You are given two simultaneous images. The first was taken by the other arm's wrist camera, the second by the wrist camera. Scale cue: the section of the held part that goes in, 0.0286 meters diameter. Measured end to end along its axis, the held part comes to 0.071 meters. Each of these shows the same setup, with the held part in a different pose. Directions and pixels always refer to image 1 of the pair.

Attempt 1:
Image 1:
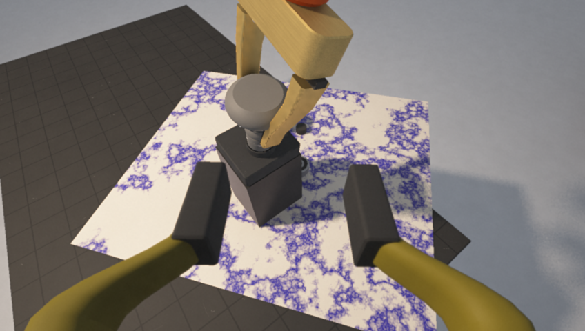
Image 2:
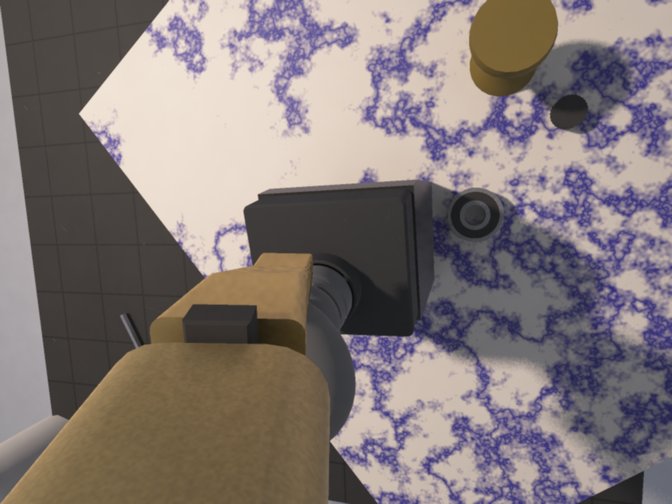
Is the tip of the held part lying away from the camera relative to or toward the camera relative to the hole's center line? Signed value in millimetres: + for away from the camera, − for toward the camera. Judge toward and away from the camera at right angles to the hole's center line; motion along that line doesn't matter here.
0

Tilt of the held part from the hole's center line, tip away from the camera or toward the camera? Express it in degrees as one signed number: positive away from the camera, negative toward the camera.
0

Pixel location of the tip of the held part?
(260, 140)

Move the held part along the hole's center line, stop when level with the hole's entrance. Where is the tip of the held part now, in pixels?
(260, 140)

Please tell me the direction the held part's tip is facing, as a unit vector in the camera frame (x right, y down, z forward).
[-0.07, 0.48, 0.88]

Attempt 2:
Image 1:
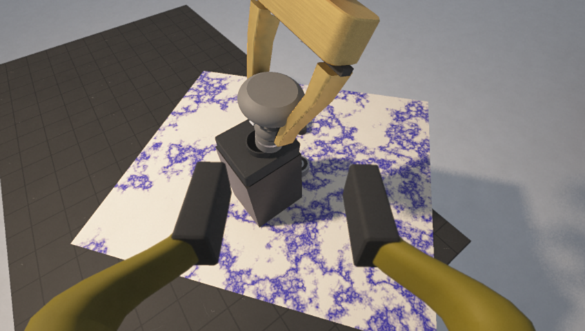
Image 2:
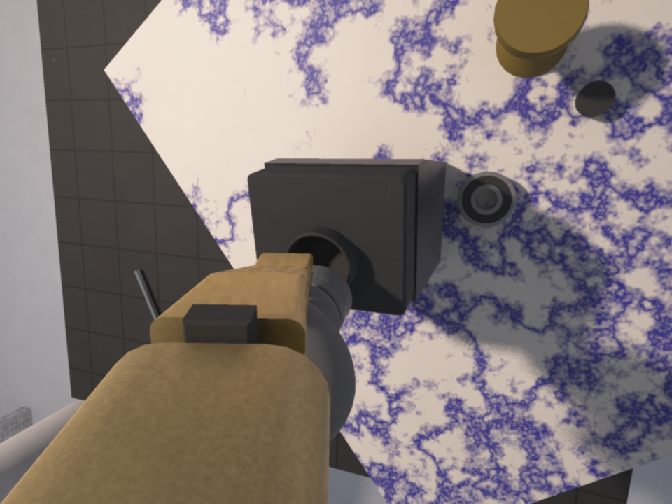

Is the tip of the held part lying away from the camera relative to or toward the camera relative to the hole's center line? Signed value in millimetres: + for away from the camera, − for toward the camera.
-6

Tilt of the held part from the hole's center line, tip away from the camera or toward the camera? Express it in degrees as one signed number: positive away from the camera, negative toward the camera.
-4

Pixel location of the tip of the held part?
(269, 142)

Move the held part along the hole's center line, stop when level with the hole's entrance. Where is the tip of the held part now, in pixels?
(269, 145)

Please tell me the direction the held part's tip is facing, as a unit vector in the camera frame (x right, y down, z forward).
[-0.11, 0.54, 0.83]

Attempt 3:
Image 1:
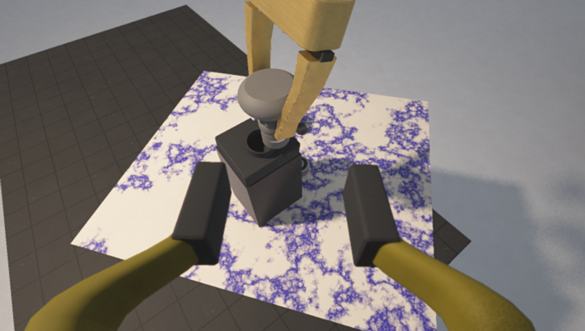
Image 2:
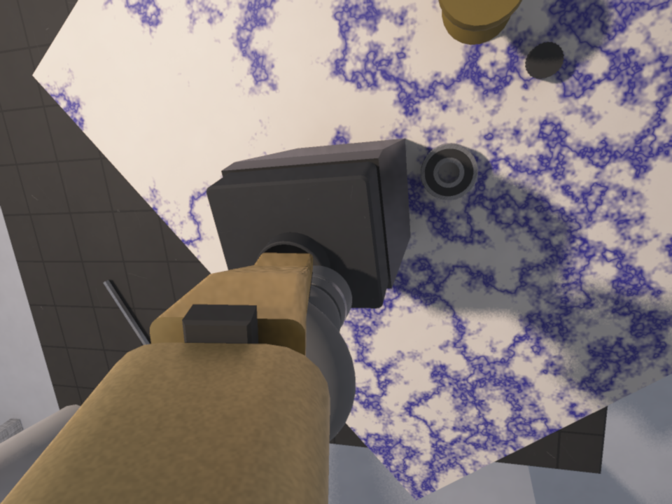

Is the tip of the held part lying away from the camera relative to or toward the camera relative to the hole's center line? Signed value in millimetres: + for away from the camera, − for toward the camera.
0

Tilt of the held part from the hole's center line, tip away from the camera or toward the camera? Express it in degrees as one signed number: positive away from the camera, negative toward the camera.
-7

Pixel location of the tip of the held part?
(276, 138)

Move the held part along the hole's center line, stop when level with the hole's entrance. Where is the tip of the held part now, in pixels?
(276, 140)

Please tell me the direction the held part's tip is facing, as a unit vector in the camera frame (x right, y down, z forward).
[0.03, 0.57, 0.82]
